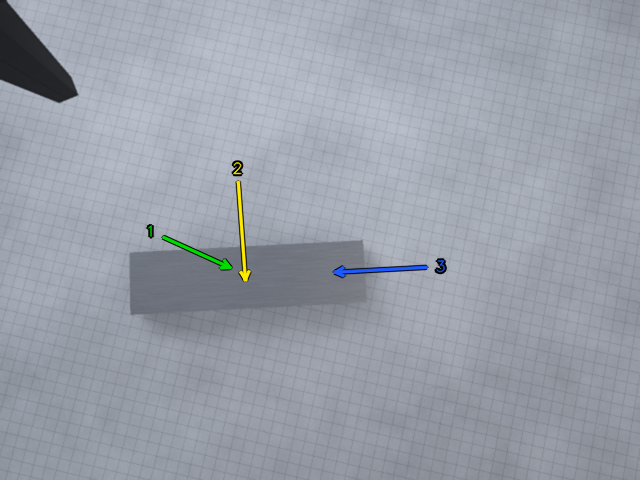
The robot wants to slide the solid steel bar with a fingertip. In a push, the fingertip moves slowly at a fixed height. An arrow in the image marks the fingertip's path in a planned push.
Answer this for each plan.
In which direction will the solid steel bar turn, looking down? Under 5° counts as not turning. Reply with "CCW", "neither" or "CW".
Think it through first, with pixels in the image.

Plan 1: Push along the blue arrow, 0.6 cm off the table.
Center of mass: [249, 277]
Path: [426, 267] to [335, 272]
The line of the push goes through the center of mass.
That leaves almost no lever to turn it.
Answer: neither
